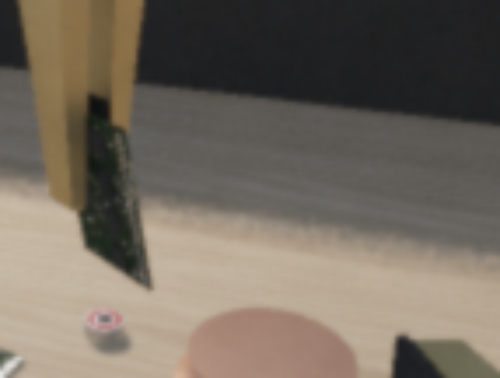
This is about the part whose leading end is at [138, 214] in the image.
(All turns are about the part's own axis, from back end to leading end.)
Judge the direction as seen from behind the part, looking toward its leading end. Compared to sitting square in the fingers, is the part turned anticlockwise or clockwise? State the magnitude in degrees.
clockwise, 11 degrees

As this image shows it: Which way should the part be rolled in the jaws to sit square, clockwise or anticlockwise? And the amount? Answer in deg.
clockwise, 11 degrees
